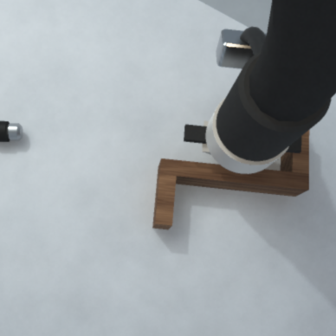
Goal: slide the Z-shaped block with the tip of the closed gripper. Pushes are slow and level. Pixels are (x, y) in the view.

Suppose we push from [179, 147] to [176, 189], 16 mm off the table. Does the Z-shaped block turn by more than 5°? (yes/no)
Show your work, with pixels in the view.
In the view, it goes mostly down.
The center of mass is at [230, 178].
The push's line passes left of the center of mass.
Pushing down, left of the center of mass, turns it counterclockwise.
Answer: yes
